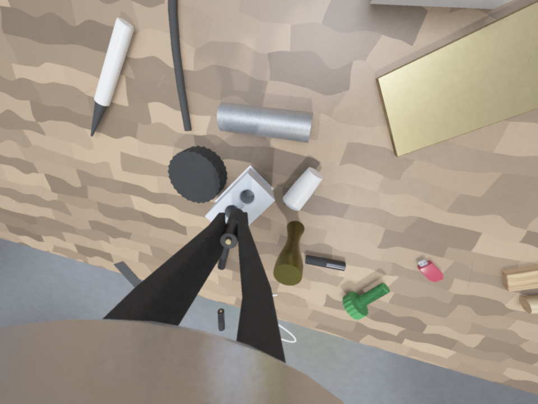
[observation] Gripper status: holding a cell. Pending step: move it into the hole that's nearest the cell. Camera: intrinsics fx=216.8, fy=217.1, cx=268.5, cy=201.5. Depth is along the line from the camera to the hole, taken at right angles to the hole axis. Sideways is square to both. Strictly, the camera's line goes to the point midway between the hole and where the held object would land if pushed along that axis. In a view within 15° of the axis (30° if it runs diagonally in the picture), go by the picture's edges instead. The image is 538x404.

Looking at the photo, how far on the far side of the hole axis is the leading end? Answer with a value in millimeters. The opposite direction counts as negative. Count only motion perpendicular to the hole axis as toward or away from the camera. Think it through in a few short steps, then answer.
Leading end at x=237, y=214, hole at x=231, y=212
Gap along the axis ≈ 6.6 mm
Pushed straight in, it lands at x=238, y=212
Its miss has a component of 2.4 px to the near side
Scale that way ≈ 1.19 px/mm
Offset = 2.4 / 1.19 = 2.0 mm
=> -2.0
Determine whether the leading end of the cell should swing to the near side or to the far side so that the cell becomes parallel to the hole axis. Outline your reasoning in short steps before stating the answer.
If it were straight, the cell would be seen about 18° from end-on
It's seen about 21° from end-on
Its back end leans 21 - 18 = 3° to the far side, so its leading end points to the near side
=> Far side
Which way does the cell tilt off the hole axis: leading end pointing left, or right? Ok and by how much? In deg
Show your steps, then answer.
Leading end at x=237, y=214
30 mm back along its center line: x=231, y=230
If it were straight, that would be at x=232, y=228
The difference has a component of 0.0 px left
At about 1.58 px/mm, that's 0.0 / 1.58 = 0.0 mm
Its back end leans asin(0.0 / 30) = 0° that way
=> 0 degrees
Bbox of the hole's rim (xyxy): [224, 205, 238, 218]
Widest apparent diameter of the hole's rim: 14 px
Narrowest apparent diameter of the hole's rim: 14 px
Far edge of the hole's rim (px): x=229, y=218
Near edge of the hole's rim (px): x=234, y=205
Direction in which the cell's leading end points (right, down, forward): [-0.03, -0.29, 0.96]
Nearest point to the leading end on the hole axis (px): x=230, y=214
